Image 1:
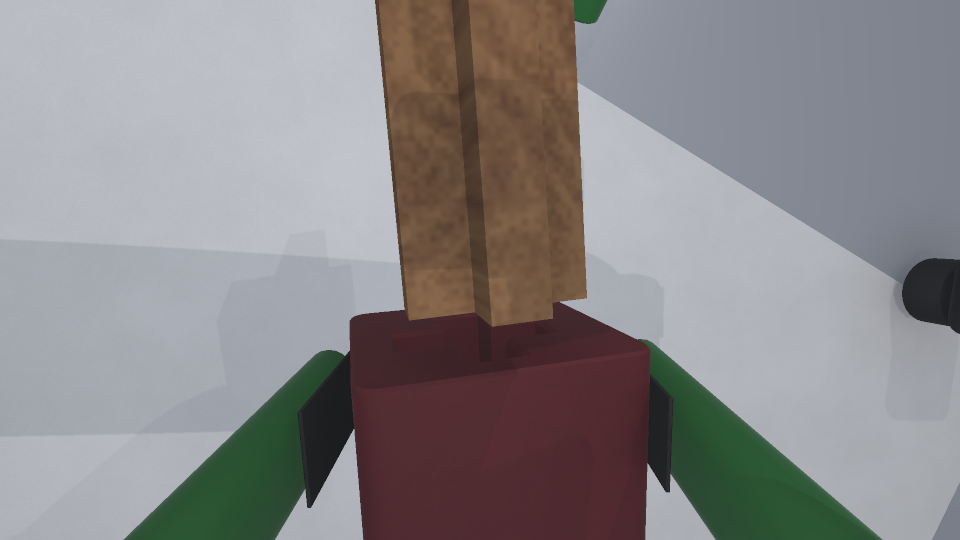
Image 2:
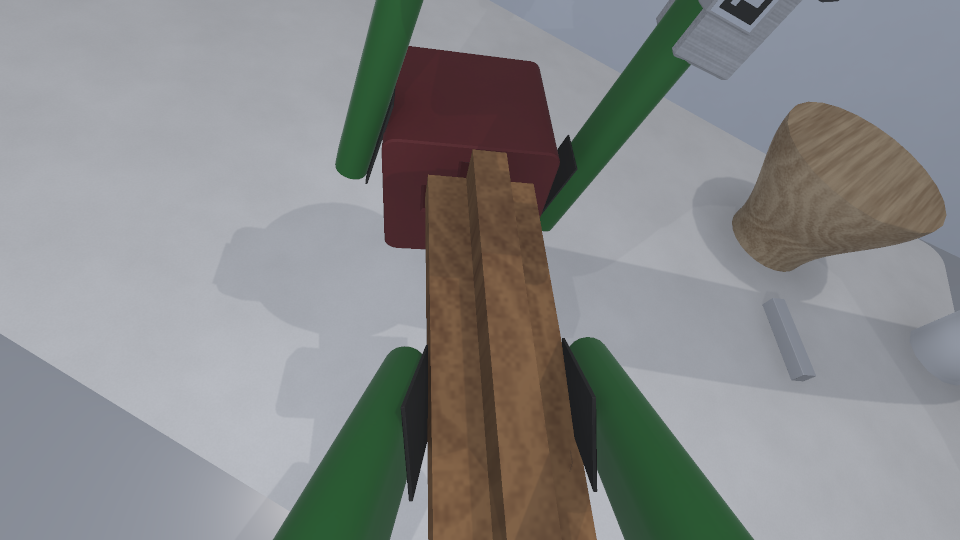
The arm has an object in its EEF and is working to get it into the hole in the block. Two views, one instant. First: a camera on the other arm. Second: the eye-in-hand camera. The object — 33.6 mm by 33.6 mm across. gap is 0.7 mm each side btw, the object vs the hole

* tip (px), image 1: (495, 304)
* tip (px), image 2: (479, 190)
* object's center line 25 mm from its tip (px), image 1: (485, 171)
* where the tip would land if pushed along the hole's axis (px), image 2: (477, 168)
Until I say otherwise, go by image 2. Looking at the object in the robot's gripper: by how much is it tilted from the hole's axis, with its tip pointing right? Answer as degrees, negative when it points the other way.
-1
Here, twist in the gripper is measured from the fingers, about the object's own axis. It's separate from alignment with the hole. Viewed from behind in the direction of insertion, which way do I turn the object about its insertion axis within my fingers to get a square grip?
Anticlockwise
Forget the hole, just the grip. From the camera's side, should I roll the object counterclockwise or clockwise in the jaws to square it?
counterclockwise
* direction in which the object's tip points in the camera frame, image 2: [-0.09, -0.84, 0.53]
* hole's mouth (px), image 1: (473, 333)
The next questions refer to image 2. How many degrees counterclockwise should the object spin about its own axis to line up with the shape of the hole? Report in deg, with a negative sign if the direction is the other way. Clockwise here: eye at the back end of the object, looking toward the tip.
2
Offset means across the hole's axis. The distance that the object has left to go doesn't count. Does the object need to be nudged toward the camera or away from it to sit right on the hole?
Away from it
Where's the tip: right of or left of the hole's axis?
right
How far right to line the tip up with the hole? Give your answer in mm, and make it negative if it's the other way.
-3
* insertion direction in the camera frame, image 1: [0.03, 0.99, 0.16]
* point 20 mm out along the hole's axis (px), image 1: (470, 245)
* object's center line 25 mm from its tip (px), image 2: (485, 254)
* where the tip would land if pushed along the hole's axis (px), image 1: (496, 355)
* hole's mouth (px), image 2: (472, 202)
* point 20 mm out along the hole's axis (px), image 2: (474, 245)
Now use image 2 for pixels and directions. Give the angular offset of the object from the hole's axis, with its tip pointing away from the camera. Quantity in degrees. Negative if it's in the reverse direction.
-3
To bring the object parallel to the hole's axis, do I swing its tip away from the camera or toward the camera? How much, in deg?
3° away
